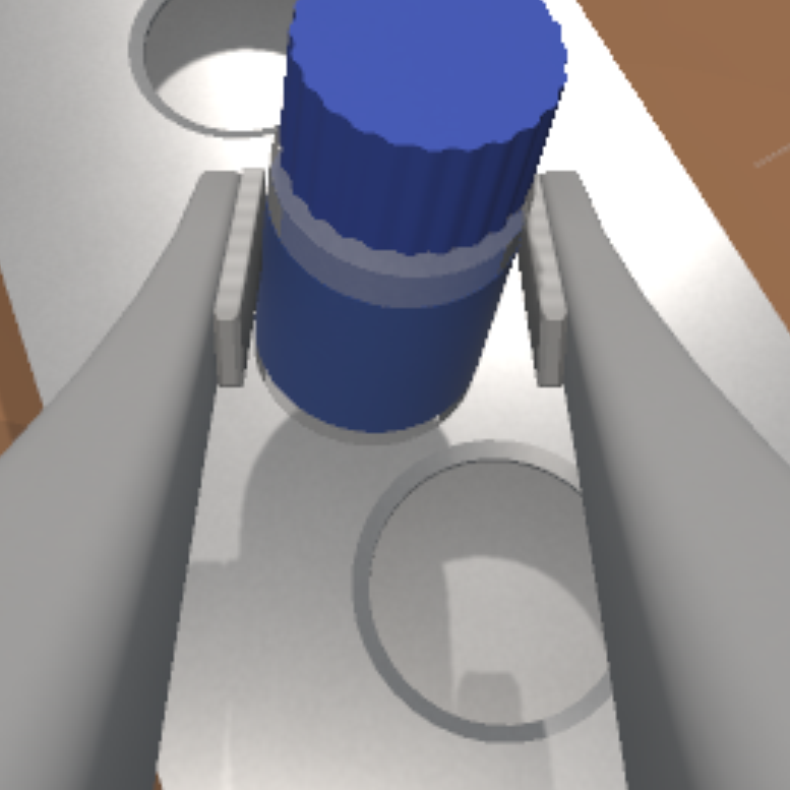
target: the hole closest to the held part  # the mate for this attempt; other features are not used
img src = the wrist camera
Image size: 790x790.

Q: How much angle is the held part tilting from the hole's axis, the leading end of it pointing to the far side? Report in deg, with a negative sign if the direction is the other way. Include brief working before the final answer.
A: Leading end at [363, 354]
30 mm back along its center line: [406, 155]
If it were straight, that would be at [357, 196]
The difference has a component of 48.5 px to the far side
At about 11.42 px/mm, that's 48.5 / 11.42 = 4.2 mm
Its upper end leans asin(4.2 / 30) = 8° that way, so its leading end points to the near side
=> -8
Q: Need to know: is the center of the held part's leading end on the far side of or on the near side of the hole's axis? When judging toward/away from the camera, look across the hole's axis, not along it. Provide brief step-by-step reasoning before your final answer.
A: Leading end at [363, 354], hole at [499, 582]
Gap along the axis ≈ 10.9 mm
Pushed straight in, it lands at [365, 396]
Its miss has a component of 172.3 px to the far side
Scale that way ≈ 10.19 px/mm
Offset = 172.3 / 10.19 = 16.9 mm
=> Far side
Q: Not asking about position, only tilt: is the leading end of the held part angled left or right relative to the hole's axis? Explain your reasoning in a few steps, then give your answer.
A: Leading end at [363, 354]
30 mm back along its center line: [406, 155]
If it were straight, that would be at [357, 196]
The difference has a component of 43.6 px right
At about 13.17 px/mm, that's 43.6 / 13.17 = 3.3 mm
Its upper end leans asin(3.3 / 30) = 6° that way, so its leading end points left
=> Left
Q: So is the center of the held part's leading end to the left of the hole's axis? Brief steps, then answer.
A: Leading end at [363, 354], hole at [499, 582]
Gap along the axis ≈ 10.9 mm
Pushed straight in, it lands at [365, 396]
Its miss has a component of 147.8 px left
Scale that way ≈ 10.33 px/mm
Offset = 147.8 / 10.33 = 14.3 mm
=> Yes
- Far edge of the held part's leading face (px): [371, 280]
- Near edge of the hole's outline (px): [492, 722]
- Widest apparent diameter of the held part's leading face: 178 px
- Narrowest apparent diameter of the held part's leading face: 154 px
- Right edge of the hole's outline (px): [629, 595]
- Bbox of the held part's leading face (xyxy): [274, 279, 450, 435]
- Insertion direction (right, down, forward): [0.00, 0.54, 0.84]
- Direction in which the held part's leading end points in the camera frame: [-0.12, 0.64, 0.76]
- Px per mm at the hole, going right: 10.8
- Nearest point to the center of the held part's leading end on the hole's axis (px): [507, 551]
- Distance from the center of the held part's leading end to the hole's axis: 22.1 mm
